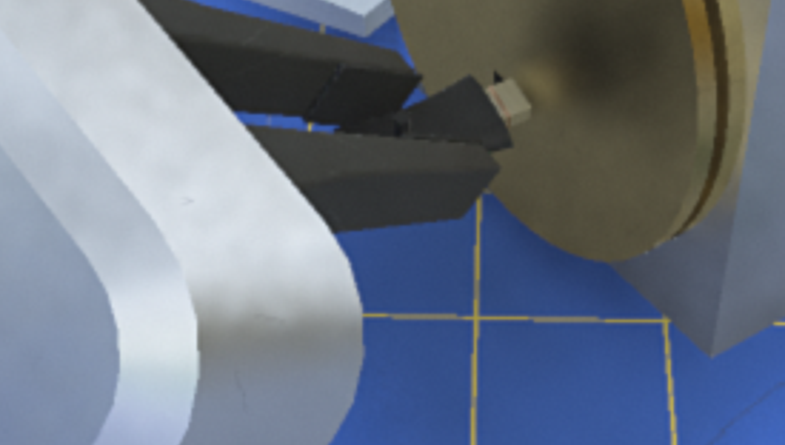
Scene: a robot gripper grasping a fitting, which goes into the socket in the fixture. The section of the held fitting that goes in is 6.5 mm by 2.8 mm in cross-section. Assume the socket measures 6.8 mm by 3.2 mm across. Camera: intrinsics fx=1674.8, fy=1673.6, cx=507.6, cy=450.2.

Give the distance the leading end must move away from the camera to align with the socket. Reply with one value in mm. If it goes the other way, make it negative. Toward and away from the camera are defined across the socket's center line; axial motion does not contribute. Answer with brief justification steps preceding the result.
Leading end at [521, 97], socket at [506, 88]
Gap along the axis ≈ 0.7 mm
Pushed straight in, it lands at [524, 96]
Its miss has a component of 14.0 px toward the camera
Scale that way ≈ 2.97 px/mm
Offset = 14.0 / 2.97 = 4.7 mm
Final answer: +4.7
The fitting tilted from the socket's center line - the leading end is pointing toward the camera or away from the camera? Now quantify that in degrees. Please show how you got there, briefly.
Leading end at [521, 97]
10 mm back along its center line: [466, 120]
If it were straight, that would be at [470, 120]
The difference has a component of 4.8 px away from the camera
At about 2.85 px/mm, that's 4.8 / 2.85 = 1.7 mm
Its back end leans asin(1.7 / 10) = 10° that way, so its leading end points toward the camera
Final answer: toward, 10 degrees
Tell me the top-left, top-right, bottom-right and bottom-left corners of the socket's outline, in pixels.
[494, 70], [519, 91], [518, 107], [493, 85]
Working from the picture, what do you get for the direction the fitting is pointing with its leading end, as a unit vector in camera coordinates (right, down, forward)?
[0.88, -0.41, 0.24]
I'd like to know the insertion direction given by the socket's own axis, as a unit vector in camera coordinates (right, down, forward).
[0.81, -0.44, 0.39]
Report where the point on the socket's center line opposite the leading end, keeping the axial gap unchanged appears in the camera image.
[503, 90]
